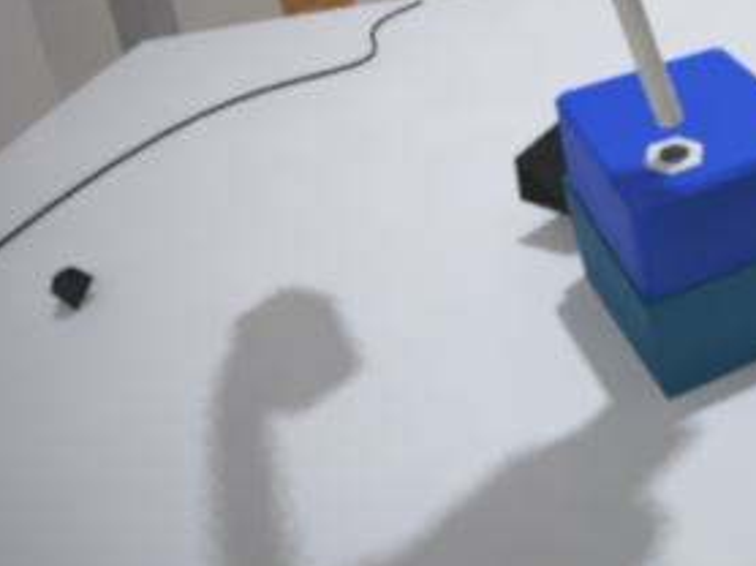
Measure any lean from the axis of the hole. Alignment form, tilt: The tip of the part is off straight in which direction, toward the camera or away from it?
The tip is off straight by 5° toward the camera.

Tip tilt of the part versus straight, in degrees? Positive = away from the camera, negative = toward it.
-5°

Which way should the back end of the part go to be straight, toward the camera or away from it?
Toward the camera, by 5°.

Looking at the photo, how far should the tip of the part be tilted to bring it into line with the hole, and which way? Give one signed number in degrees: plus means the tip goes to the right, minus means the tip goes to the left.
-12°
